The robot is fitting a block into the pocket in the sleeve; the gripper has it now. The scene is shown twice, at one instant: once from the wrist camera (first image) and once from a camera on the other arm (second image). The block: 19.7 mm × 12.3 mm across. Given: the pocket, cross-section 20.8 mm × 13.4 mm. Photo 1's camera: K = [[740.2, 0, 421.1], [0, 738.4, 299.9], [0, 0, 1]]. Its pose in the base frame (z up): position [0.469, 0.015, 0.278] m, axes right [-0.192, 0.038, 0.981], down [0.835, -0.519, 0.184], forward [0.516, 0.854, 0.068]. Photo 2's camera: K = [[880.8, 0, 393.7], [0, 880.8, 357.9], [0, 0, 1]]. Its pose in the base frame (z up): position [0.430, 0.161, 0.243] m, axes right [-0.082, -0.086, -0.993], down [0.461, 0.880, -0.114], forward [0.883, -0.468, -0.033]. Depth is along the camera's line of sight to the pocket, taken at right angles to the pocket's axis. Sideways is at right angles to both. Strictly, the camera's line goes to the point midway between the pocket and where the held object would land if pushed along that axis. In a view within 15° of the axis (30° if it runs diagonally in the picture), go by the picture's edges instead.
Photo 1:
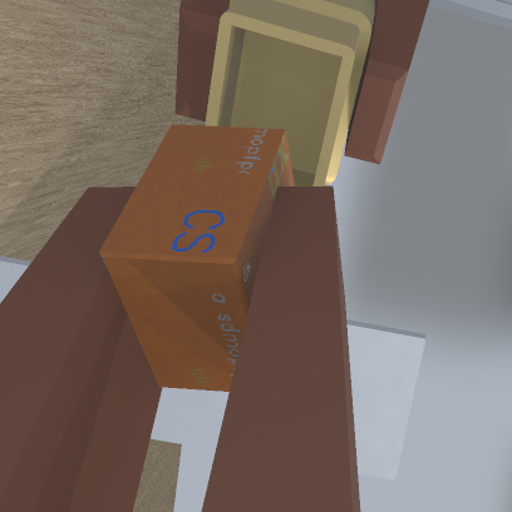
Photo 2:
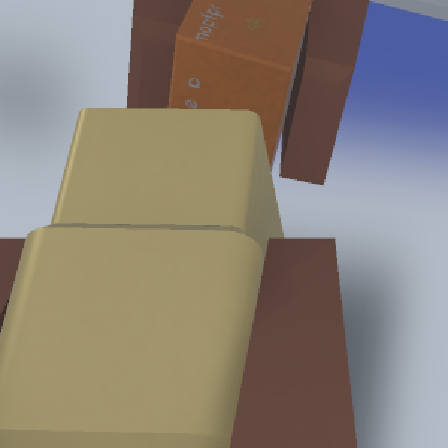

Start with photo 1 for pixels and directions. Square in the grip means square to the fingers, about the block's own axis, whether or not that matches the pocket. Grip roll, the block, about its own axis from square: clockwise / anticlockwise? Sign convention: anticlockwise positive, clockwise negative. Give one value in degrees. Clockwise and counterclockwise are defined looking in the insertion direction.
+0.5
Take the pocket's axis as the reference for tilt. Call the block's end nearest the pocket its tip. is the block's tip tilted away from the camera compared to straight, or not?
no
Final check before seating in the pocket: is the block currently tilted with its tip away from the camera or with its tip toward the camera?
It is tilted with its tip 15.7° toward the camera.
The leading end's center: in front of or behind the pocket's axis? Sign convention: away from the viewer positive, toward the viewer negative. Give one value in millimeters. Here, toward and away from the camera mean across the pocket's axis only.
+5
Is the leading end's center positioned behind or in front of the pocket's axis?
behind
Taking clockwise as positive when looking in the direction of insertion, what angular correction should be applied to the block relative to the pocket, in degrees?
16.0°
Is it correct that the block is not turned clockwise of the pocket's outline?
Yes
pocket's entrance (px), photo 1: (272, 122)
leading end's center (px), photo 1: (245, 197)
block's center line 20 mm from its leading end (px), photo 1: (194, 326)
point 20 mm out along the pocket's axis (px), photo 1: (243, 184)
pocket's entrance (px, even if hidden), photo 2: (194, 193)
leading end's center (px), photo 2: (221, 131)
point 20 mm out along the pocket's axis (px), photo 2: (218, 49)
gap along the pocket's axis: 13 mm
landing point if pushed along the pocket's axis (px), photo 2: (207, 223)
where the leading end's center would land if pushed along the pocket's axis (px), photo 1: (263, 158)
